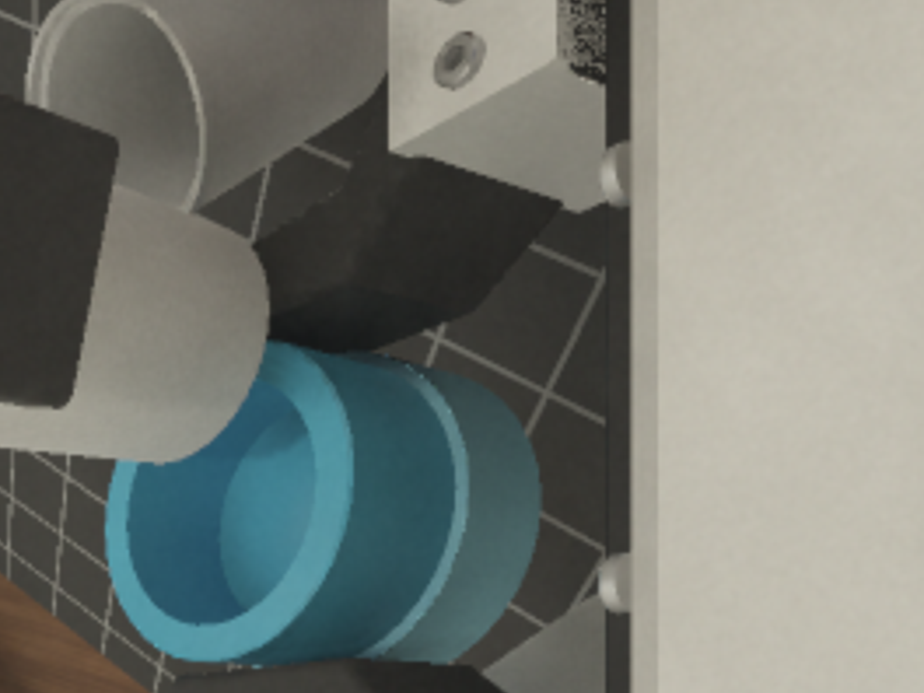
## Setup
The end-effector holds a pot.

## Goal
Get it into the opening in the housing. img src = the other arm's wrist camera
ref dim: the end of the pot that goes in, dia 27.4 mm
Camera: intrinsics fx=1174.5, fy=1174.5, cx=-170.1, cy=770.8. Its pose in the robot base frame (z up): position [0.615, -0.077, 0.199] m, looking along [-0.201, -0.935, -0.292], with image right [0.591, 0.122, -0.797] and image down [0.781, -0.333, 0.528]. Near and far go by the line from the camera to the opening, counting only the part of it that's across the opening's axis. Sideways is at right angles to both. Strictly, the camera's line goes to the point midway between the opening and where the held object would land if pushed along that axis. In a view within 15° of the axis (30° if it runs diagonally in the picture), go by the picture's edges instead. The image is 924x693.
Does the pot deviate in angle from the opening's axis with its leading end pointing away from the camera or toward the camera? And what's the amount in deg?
0°
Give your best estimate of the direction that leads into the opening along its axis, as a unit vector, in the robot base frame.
[0.42, -0.35, -0.84]
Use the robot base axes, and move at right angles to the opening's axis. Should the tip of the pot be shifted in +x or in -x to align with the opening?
+x
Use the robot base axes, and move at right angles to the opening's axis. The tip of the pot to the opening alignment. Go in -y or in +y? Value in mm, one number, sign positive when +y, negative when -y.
-5.0
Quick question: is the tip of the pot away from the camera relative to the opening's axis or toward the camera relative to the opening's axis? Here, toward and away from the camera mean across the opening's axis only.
Away
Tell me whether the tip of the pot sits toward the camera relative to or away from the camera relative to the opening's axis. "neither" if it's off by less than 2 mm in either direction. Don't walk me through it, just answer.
Away
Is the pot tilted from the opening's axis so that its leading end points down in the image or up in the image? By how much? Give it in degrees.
0°
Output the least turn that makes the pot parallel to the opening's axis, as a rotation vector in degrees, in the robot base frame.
[0, 0, 0]
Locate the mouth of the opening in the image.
(212,503)
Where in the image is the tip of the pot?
(177,347)
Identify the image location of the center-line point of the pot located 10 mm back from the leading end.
(114,332)
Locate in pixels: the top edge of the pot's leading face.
(209,225)
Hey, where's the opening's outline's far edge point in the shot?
(132,481)
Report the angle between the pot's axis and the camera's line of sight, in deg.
47°
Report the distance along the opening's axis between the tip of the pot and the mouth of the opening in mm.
4.6 mm
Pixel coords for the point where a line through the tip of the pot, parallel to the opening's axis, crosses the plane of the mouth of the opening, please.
(204,354)
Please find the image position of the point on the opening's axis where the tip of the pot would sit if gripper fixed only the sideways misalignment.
(185,499)
